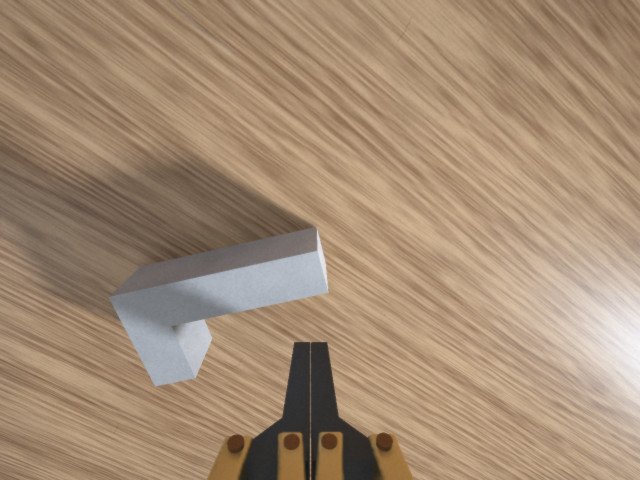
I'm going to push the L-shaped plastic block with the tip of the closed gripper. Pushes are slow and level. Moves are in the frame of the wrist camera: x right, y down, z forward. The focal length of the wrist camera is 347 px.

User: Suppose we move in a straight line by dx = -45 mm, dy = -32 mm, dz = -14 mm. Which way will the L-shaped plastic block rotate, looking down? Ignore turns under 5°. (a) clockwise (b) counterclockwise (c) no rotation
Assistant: b

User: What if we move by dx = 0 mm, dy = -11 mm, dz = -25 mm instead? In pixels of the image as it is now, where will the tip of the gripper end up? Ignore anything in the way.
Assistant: (308, 347)

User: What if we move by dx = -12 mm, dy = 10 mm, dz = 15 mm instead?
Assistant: (285, 368)

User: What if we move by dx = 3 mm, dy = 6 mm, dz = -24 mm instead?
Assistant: (316, 398)

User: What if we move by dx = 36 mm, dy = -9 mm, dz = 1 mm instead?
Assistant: (397, 334)

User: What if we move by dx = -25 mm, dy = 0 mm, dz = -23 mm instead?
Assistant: (236, 379)

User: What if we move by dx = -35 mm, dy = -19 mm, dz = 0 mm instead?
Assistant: (224, 310)
